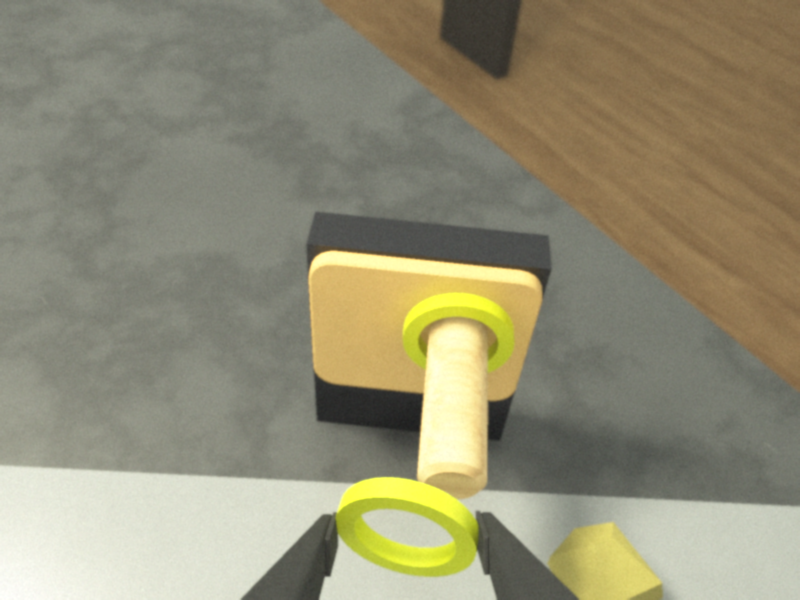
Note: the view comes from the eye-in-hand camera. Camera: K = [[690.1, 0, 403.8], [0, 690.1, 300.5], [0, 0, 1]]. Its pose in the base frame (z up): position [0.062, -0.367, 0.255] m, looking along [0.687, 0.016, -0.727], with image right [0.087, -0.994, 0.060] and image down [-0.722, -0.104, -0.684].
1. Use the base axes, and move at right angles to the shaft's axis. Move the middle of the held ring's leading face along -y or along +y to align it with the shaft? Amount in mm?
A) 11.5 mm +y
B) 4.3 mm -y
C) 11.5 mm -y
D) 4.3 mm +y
C
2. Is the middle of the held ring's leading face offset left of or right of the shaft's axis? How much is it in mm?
Left, 11.2 mm
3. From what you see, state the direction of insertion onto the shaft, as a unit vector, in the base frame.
[1.00, 0.00, 0.00]
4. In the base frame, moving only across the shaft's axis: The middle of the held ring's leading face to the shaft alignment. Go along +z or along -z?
-z
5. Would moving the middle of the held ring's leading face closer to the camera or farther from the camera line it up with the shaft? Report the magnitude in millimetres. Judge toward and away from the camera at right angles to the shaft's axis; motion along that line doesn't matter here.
Farther, 5.7 mm
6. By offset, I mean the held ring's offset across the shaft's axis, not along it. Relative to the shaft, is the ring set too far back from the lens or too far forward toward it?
Too far forward toward the lens, 5.7 mm.
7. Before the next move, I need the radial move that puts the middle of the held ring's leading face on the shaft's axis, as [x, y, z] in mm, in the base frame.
[0.0, -11.5, -5.1]
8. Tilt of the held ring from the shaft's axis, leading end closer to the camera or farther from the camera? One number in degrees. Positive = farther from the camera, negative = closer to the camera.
+4.5
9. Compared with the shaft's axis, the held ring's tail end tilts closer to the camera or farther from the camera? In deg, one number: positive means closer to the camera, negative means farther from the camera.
+4.5
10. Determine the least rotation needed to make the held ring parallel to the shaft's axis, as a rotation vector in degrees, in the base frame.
[0, -4, 8]
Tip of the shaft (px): [451, 486]
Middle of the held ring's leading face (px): [409, 519]
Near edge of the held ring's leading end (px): [411, 479]
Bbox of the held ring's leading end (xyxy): [341, 477, 479, 557]
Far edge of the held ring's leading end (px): [407, 554]
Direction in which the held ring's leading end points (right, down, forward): [0.22, -0.65, 0.73]
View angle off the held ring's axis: 60.2°
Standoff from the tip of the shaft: 14.1 mm
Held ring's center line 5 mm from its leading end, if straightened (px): [407, 537]
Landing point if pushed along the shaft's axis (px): [413, 472]
